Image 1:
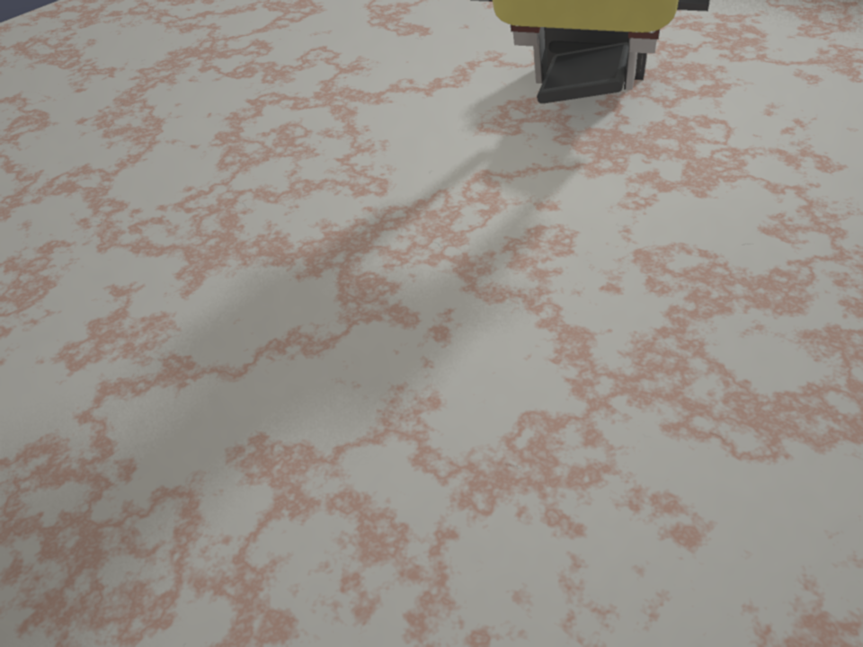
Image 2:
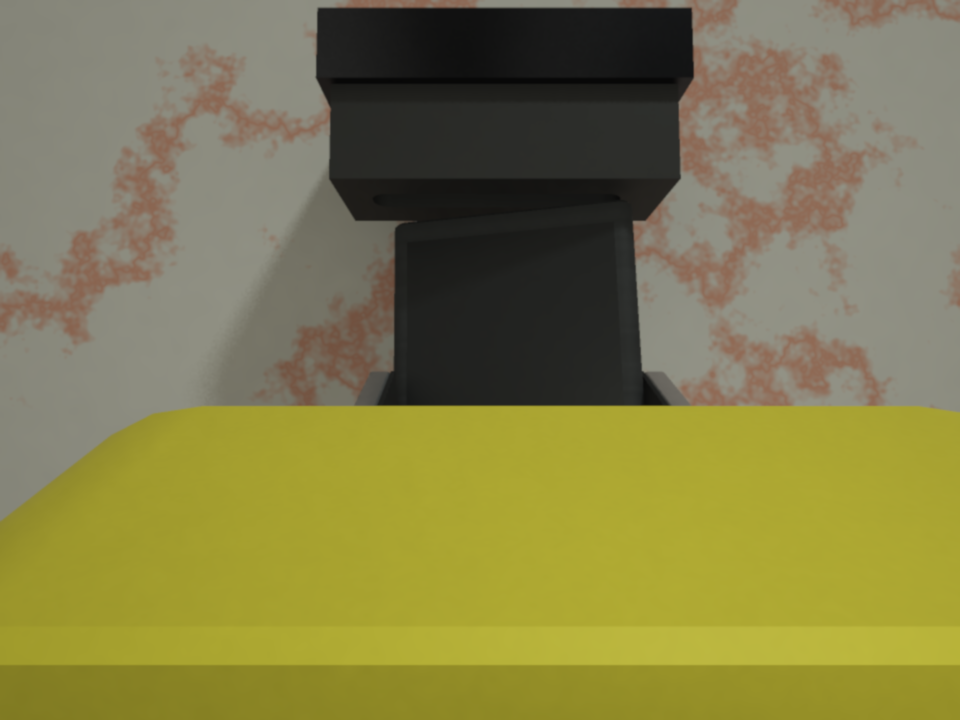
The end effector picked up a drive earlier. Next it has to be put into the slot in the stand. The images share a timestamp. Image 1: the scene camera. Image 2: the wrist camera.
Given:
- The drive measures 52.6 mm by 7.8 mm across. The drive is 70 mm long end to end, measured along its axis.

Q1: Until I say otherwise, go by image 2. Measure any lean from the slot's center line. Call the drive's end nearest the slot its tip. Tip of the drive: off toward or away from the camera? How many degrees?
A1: Away, 5°

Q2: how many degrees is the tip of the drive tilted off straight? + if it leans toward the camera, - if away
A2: -5°

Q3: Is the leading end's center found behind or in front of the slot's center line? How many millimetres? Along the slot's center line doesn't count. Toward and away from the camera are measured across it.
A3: behind, 1.8 mm

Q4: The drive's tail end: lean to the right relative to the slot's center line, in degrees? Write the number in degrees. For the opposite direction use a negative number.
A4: 1

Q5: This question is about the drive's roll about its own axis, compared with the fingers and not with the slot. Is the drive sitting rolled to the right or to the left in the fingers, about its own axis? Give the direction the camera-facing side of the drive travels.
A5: left

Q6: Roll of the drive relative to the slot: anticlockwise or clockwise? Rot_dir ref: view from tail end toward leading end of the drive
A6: anticlockwise

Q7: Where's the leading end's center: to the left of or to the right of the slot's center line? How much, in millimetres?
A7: right, 2.9 mm

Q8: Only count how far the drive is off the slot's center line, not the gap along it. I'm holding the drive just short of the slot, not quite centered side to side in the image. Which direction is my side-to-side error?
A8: Rightward.
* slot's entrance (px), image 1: (588, 48)
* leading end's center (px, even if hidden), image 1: (591, 53)
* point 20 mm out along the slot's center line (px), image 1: (583, 61)
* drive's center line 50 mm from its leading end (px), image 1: (582, 80)
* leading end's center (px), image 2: (509, 217)
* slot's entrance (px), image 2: (496, 200)
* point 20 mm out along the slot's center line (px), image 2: (496, 291)
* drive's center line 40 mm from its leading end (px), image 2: (514, 397)
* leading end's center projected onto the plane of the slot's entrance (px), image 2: (509, 203)
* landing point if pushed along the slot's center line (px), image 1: (592, 51)

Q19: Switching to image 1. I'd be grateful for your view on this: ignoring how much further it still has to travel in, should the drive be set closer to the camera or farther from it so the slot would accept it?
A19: closer

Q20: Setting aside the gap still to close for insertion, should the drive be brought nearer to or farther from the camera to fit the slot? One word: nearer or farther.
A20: nearer
